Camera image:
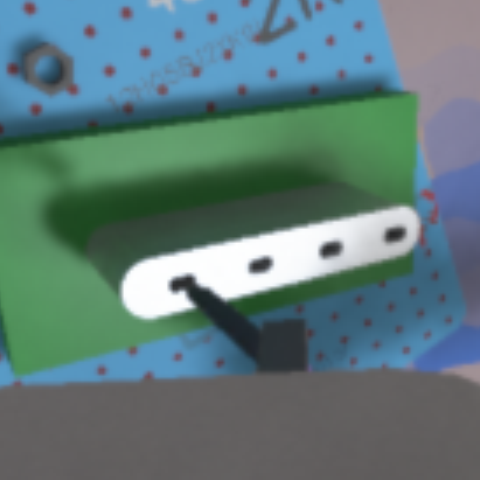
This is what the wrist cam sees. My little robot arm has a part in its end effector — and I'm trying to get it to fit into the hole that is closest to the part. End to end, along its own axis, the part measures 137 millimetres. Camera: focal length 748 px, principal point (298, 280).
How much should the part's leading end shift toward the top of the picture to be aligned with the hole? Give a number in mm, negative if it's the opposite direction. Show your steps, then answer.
Leading end at (194, 289), hole at (182, 283)
Gap along the axis ≈ 20.0 mm
Pushed straight in, it lands at (171, 269)
Its miss has a component of 16.4 px toward the top of the picture
Scale that way ≈ 2.77 px/mm
Offset = 16.4 / 2.77 = 5.9 mm
So: -5.9
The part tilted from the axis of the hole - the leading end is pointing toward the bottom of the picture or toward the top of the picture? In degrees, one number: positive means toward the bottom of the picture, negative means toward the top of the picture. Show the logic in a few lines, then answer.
Leading end at (194, 289)
30 mm back along its center line: (234, 324)
If it were straight, that would be at (234, 324)
The difference has a component of 0.0 px toward the top of the picture
At about 3.24 px/mm, that's 0.0 / 3.24 = 0.0 mm
Its back end leans asin(0.0 / 30) = 0° that way
So: 0
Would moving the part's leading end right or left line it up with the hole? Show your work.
Leading end at (194, 289), hole at (182, 283)
Gap along the axis ≈ 20.0 mm
Pushed straight in, it lands at (171, 269)
Its miss has a component of 10.6 px left
Scale that way ≈ 2.86 px/mm
Offset = 10.6 / 2.86 = 3.7 mm
So: right
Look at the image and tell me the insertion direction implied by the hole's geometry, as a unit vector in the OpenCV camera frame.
[-0.49, -0.33, 0.81]
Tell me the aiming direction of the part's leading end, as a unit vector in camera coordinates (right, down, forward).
[-0.49, -0.33, 0.81]
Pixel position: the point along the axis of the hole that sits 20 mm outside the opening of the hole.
(205, 304)
